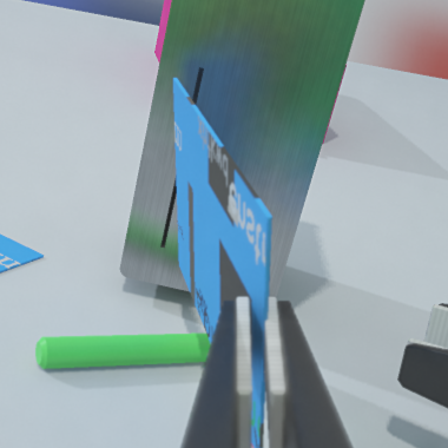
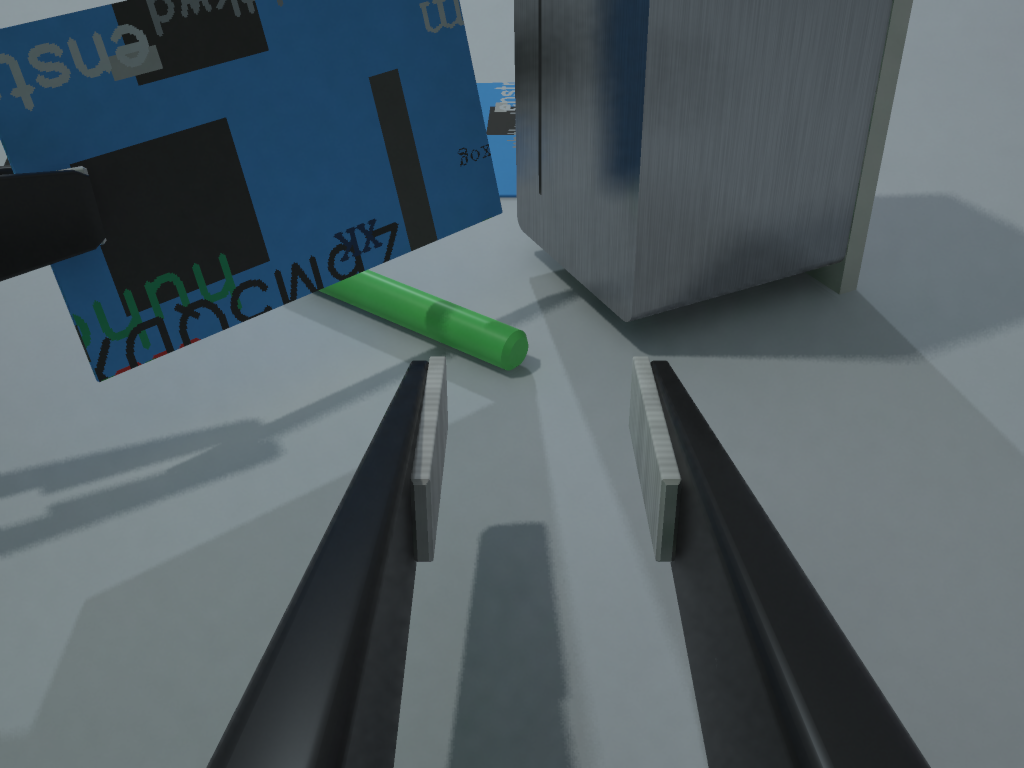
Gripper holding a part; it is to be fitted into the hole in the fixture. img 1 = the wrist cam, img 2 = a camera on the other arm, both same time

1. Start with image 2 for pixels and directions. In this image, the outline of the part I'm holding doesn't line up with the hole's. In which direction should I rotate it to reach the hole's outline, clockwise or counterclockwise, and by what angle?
Clockwise, 14°.
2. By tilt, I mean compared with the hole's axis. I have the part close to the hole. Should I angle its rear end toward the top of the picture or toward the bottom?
Top
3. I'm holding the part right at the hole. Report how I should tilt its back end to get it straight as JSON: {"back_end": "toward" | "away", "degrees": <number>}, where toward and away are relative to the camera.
{"back_end": "away", "degrees": 14}
